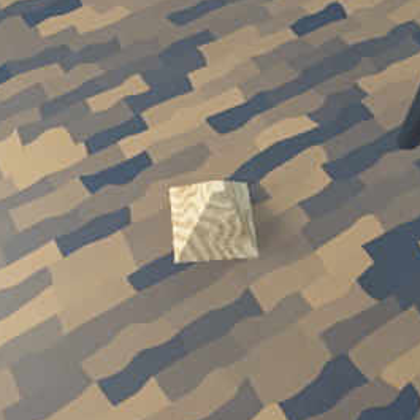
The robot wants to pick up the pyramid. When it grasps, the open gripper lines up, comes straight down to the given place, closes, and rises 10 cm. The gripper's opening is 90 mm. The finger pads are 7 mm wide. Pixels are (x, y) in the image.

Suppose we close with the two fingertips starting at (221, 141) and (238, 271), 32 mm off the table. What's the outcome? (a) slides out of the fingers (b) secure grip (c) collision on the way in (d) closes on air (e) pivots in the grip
b
